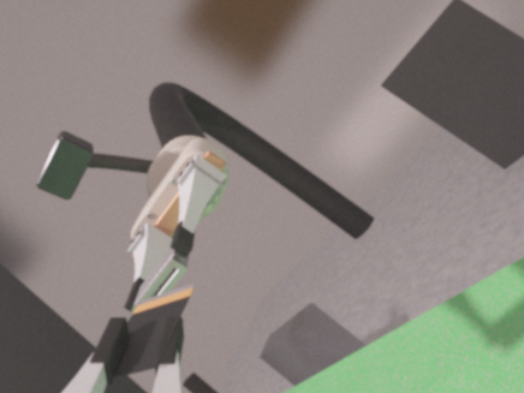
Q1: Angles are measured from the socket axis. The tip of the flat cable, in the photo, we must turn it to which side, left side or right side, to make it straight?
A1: left
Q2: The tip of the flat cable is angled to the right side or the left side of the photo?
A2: It is angled to the right side.
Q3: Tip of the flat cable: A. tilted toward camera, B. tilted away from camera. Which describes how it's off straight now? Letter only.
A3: A
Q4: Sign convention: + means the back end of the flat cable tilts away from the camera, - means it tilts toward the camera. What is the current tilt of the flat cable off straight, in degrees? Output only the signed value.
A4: +4
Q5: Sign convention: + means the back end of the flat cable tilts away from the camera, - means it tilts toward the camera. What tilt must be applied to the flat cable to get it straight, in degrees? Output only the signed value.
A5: -4
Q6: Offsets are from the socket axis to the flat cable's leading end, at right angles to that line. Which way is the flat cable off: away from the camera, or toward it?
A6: toward
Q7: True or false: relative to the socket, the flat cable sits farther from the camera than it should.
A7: False
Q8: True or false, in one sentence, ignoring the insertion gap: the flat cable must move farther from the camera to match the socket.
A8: True, it must move farther from the camera.
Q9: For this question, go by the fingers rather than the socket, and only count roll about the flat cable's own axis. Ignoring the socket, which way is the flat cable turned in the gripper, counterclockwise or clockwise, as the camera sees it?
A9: It's turned counterclockwise in the gripper.
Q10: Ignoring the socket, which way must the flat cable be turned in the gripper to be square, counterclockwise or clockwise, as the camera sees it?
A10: It must be turned clockwise in the gripper.
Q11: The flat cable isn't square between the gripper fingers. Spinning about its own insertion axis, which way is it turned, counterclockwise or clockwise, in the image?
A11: counterclockwise
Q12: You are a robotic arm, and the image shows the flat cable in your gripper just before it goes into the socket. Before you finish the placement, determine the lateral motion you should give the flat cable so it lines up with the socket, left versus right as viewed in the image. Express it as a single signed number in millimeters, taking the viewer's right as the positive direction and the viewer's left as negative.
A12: -4.5 mm
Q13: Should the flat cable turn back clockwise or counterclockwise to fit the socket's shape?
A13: counterclockwise
